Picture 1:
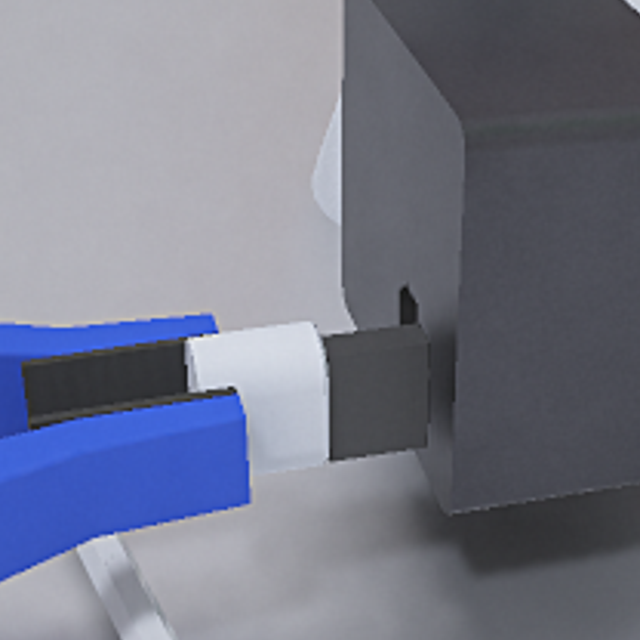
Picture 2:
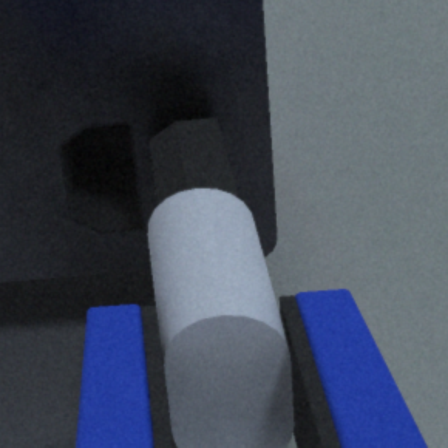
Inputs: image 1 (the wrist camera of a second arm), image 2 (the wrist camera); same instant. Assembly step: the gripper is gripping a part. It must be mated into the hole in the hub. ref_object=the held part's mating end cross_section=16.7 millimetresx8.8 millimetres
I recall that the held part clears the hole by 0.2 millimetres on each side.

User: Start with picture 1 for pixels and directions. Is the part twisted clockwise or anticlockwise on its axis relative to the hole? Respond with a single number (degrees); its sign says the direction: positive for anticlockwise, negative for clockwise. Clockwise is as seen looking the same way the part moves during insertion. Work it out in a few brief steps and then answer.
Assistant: Across its leading end, its midline runs from (419, 429) to (422, 326)
Matched to the hole, that would run from (419, 429) to (422, 326)
So it's rolled about 0°
=> 0
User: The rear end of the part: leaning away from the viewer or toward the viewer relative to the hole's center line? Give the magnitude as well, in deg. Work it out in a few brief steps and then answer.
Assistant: If it were straight, the part would be seen about 76° from end-on
It's seen about 76° from end-on
Its rear end leans 76 - 76 = 0°
=> 0°
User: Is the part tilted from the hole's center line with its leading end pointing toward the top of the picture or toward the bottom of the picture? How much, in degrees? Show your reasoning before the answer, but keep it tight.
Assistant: Leading end at (420, 378)
20 mm back along its center line: (277, 399)
If it were straight, that would be at (277, 399)
The difference has a component of 0.0 px toward the top of the picture
At about 7.53 px/mm, that's 0.0 / 7.53 = 0.0 mm
Its rear end leans asin(0.0 / 20) = 0° that way
=> 0°
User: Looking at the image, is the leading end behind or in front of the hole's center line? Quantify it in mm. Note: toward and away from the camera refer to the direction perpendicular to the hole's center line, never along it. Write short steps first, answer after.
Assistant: Picture 1: leading end at (420, 378), hole at (407, 341)
Picture 2: leading end at (187, 173), hole at (101, 180)
Let g be the gap along the axis, d the offset away from picture 1's camera, and s the offset downward in picture 1
s ≈ 5.4 mm
In picture 1 it looks -1.1 mm out along the axis: 0.97 g + 0.23 d = -1.1
In picture 2 it looks 11.2 mm across the axis (right is positive): -0.79 d + 0.61 s = 11.2
Solving: g = 1.2 mm, d = -10.0 mm
=> in front, 10.0 mm
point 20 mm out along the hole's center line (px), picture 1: (270, 360)
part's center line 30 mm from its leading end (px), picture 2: (227, 385)
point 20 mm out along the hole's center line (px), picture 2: (107, 305)
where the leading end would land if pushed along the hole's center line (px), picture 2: (185, 166)
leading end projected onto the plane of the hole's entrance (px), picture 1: (429, 377)
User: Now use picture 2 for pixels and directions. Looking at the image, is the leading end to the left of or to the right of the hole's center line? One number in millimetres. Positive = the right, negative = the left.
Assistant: 11.3
